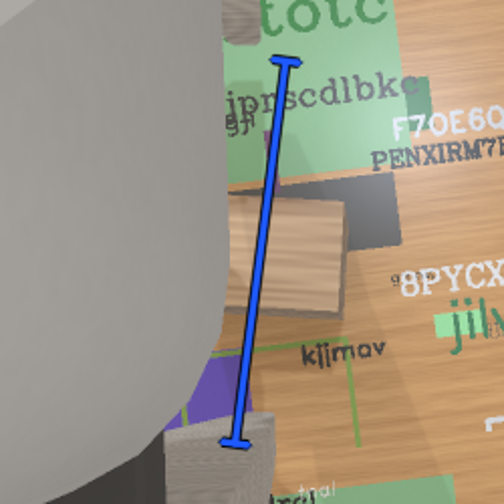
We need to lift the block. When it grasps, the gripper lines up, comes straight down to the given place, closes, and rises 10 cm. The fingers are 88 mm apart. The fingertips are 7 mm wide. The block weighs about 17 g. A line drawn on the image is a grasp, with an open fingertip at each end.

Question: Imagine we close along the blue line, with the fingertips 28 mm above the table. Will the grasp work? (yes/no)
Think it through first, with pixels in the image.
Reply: Open fingertips: (235, 443) and (285, 61)
Way in: clear.
The fingers overlap it by 4 mm from their tips.
Width at the pads: 24 mm
Once gripped, the pads press on it head-on.
Weight: about 17 g
Center of mass: (271, 262), 1 mm horizontally from the middle of where it's gripped
The pads can hold that.
Answer: yes
